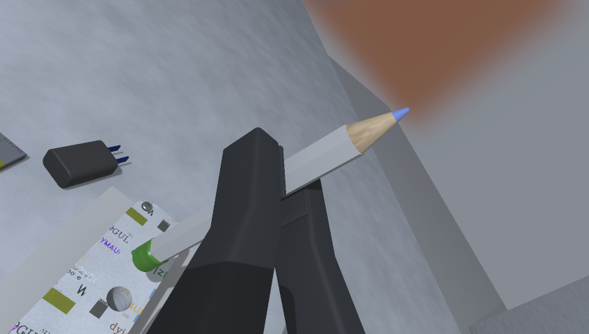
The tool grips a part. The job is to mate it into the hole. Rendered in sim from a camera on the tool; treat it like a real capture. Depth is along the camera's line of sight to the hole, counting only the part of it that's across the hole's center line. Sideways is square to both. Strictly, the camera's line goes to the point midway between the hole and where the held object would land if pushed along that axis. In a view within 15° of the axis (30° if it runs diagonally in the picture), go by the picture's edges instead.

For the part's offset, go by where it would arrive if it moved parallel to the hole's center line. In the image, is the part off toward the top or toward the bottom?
Top
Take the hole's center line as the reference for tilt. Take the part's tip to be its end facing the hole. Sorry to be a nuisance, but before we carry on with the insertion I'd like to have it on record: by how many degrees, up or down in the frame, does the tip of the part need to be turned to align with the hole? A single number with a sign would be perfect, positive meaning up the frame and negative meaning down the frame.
-10°
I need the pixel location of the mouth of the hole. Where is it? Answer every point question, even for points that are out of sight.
(119, 298)
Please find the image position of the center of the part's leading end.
(142, 259)
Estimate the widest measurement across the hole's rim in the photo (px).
26
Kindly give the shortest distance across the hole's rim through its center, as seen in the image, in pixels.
25
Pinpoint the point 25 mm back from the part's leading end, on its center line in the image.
(186, 235)
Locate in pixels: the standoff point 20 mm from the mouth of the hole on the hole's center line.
(143, 277)
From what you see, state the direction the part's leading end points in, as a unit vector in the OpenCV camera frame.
[-0.79, 0.45, 0.42]
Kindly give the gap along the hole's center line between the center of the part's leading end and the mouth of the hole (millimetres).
27.5
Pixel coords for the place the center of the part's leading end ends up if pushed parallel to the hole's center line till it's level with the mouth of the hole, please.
(110, 290)
